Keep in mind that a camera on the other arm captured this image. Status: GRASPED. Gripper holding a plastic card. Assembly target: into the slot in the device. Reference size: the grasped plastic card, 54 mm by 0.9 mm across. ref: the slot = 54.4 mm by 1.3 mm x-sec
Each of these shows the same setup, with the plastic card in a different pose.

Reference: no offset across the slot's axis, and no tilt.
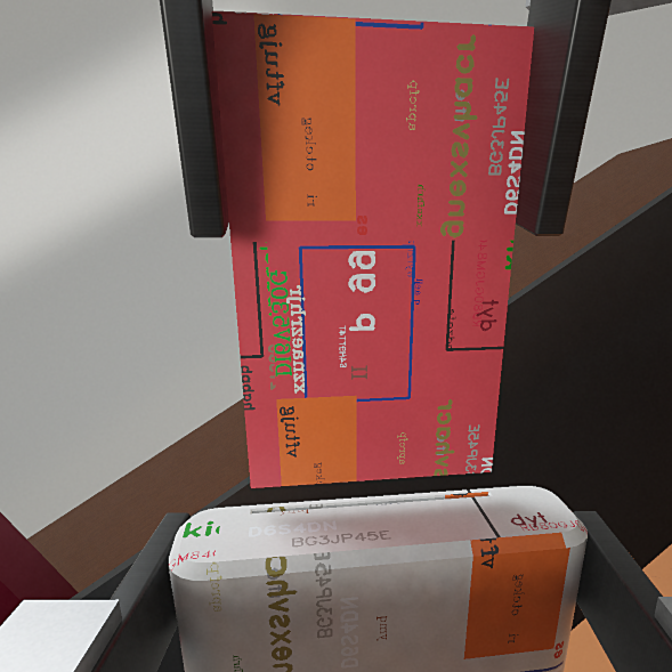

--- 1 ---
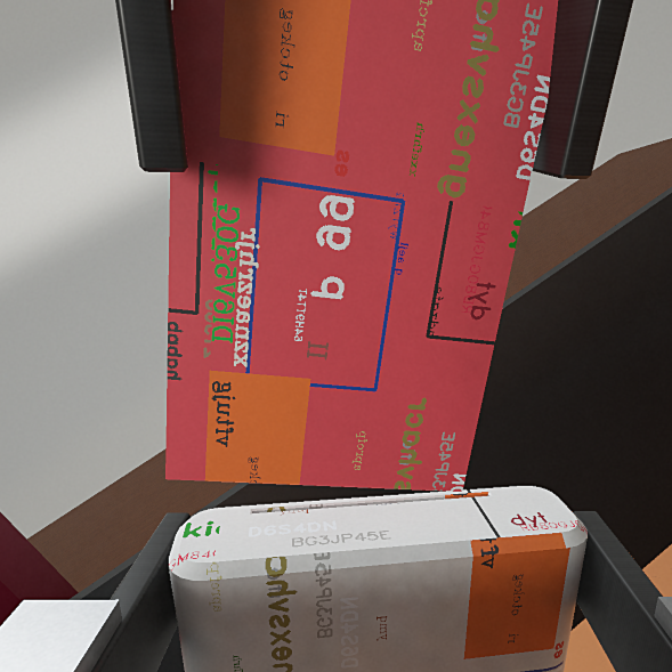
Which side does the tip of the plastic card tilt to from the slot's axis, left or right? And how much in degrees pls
7.6° left
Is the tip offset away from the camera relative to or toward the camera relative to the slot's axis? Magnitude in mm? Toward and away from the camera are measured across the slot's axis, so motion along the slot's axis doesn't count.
19.8 mm toward
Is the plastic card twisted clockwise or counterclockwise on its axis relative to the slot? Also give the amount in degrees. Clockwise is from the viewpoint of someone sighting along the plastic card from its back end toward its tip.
1.0° counterclockwise
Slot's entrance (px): (374, 502)
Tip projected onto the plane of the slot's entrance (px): (323, 556)

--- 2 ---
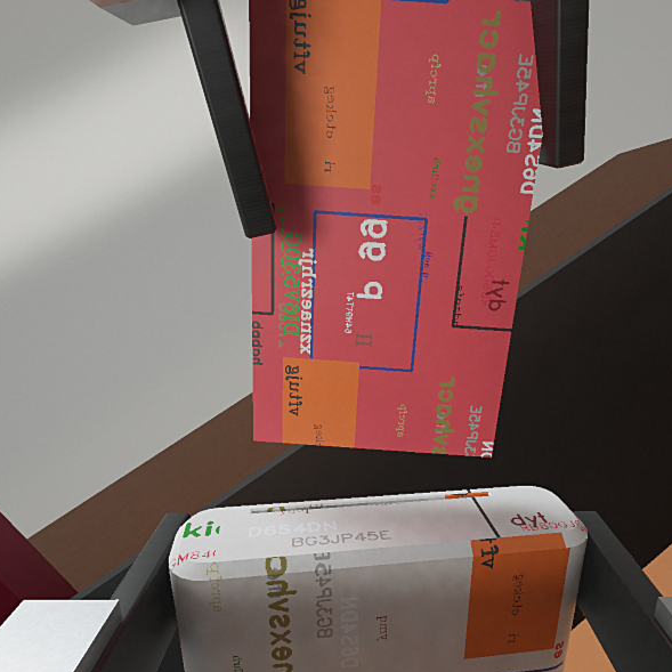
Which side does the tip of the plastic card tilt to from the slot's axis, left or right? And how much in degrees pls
3.4° left
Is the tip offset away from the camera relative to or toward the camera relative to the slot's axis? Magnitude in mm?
4.7 mm away
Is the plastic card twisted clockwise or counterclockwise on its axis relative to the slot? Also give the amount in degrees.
10.1° clockwise
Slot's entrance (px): (374, 502)
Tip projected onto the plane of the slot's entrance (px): (371, 491)

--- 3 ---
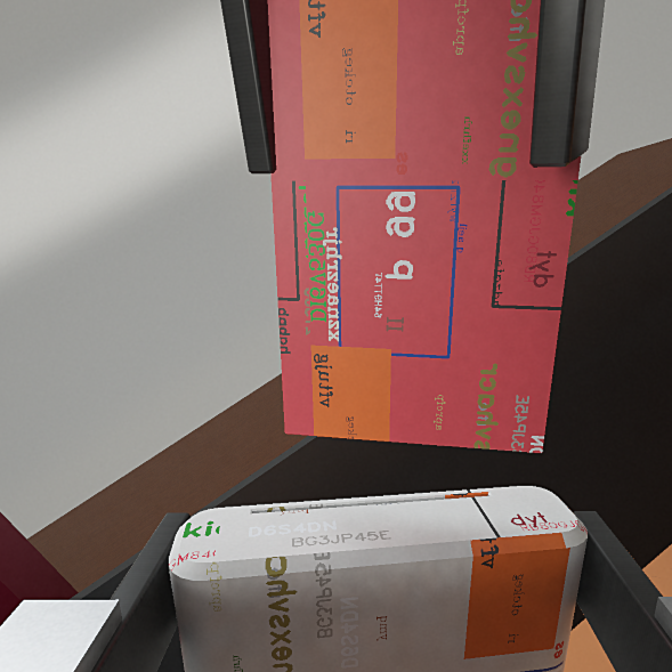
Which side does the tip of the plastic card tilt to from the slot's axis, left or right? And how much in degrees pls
0.0°
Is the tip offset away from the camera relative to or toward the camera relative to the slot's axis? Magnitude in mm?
2.7 mm toward
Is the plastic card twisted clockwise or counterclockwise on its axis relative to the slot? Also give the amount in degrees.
18.5° clockwise
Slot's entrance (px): (374, 502)
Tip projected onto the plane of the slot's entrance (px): (406, 509)

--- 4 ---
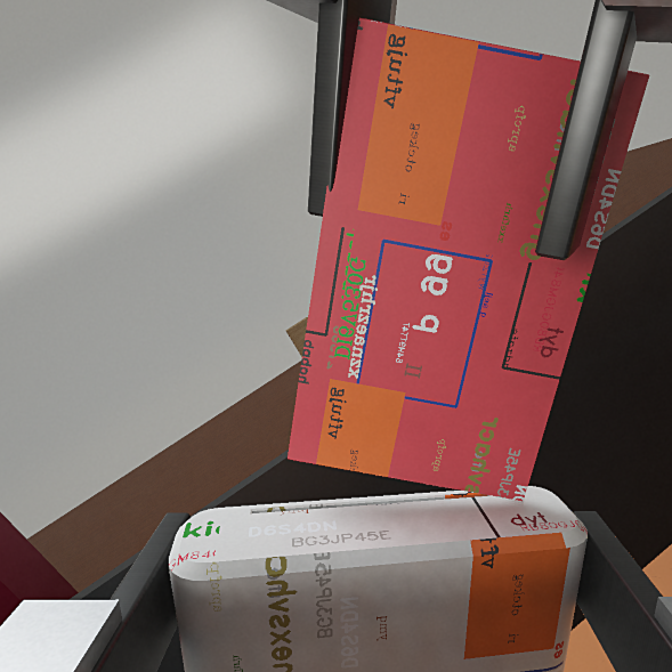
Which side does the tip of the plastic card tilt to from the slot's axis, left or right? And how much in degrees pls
9.8° left
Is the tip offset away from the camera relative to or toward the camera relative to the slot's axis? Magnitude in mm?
1.8 mm away
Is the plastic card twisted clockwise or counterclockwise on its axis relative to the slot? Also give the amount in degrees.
10.9° clockwise
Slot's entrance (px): (374, 502)
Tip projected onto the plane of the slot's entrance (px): (404, 499)
